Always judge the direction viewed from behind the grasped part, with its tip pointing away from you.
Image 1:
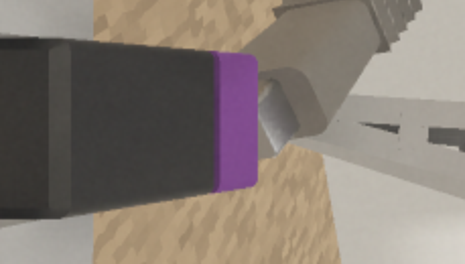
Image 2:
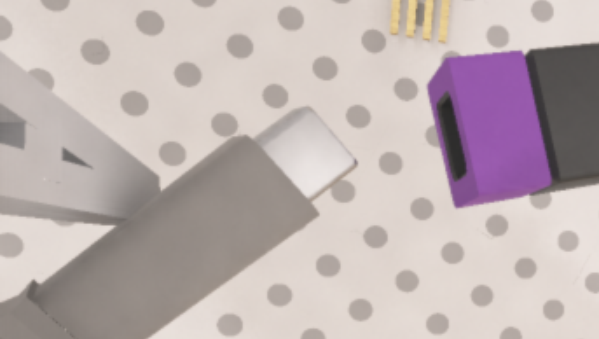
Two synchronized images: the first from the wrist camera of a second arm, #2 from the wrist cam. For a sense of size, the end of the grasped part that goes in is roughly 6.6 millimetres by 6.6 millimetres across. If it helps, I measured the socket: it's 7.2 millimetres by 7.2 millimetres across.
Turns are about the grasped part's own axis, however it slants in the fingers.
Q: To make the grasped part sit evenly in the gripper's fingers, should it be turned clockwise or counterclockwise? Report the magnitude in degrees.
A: 10° counterclockwise
